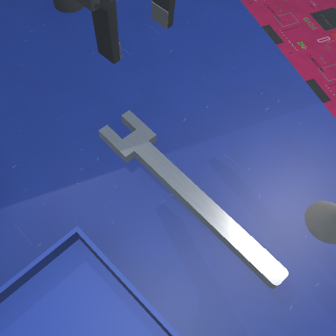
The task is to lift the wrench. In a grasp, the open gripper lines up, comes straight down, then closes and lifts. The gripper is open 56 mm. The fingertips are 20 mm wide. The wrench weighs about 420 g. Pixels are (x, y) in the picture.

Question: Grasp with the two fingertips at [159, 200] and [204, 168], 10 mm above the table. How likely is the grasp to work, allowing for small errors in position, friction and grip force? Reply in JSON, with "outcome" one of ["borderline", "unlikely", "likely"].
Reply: {"outcome": "borderline"}
